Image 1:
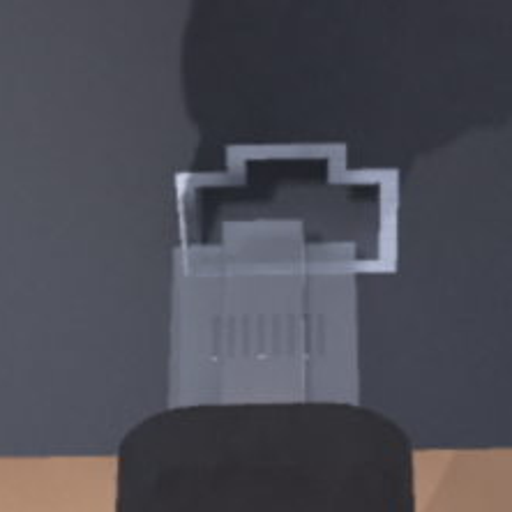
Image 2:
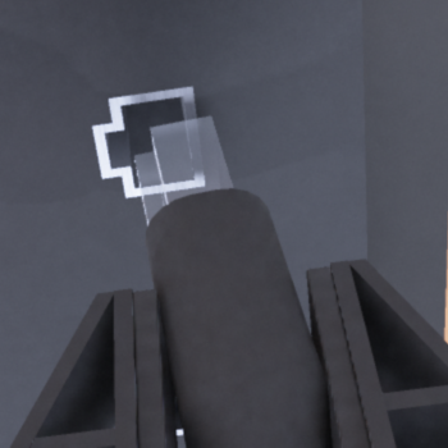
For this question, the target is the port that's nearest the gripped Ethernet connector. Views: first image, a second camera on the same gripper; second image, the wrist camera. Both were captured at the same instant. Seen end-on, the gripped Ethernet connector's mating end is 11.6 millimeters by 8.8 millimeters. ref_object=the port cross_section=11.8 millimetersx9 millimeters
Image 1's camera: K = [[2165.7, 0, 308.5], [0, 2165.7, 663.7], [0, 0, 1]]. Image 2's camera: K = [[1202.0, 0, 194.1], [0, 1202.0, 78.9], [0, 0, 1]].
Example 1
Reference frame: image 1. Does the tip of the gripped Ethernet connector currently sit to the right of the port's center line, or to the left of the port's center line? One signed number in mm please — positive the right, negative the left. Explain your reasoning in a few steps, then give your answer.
Leading end at (266,276), port at (288,223)
Gap along the axis ≈ 1.9 mm
Pushed straight in, it lands at (266,254)
Its miss has a component of 22.3 px to the left
Scale that way ≈ 15.31 px/mm
Offset = 22.3 / 15.31 = 1.5 mm
So: -1.5
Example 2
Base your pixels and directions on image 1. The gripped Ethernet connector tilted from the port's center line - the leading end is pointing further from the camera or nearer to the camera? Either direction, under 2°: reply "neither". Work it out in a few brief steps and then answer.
Leading end at (266,276)
10 mm back along its center line: (266,397)
If it were straight, that would be at (266,391)
The difference has a component of 6.5 px further from the camera
At about 10.67 px/mm, that's 6.5 / 10.67 = 0.6 mm
Its rear end leans asin(0.6 / 10) = 3° that way, so its leading end points nearer to the camera
So: nearer
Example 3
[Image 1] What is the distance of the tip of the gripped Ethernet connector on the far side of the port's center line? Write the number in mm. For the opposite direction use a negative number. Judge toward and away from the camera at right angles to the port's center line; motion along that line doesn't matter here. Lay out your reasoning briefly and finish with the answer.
Image 1: leading end at (266,276), port at (288,223)
Image 2: leading end at (186,161), port at (158,143)
Let g be the gap along the axis, d the offset away from image 1's camera, and s the offset to the right in image 1
s ≈ -1.5 mm
In image 1 it looks 3.4 mm out along the axis: 0.69 g + 0.72 d + 0.01 s = 3.4
In image 2 it looks 2.8 mm across the axis (right is positive): 1.0 d + 0.02 s = 2.8
Solving: g = 2.0 mm, d = 2.8 mm
So: 2.8
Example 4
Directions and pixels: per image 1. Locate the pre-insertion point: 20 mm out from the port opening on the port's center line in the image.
(290,461)
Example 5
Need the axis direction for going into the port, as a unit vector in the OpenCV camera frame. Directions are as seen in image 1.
[-0.01, -0.82, 0.57]
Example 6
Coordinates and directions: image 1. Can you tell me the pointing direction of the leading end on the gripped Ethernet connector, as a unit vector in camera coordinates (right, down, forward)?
[-0.01, -0.86, 0.52]
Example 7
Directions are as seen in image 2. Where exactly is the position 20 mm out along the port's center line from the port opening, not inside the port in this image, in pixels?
(176,272)
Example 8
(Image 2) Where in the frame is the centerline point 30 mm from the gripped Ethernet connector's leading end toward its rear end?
(242,372)
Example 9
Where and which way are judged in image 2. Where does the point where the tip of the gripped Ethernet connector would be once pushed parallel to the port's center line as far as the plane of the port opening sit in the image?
(184,150)
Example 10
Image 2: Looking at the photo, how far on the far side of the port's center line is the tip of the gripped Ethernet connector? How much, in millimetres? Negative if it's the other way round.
1.6
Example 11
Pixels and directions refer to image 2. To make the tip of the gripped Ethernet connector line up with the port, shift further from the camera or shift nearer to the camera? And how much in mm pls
nearer, 1.6 mm
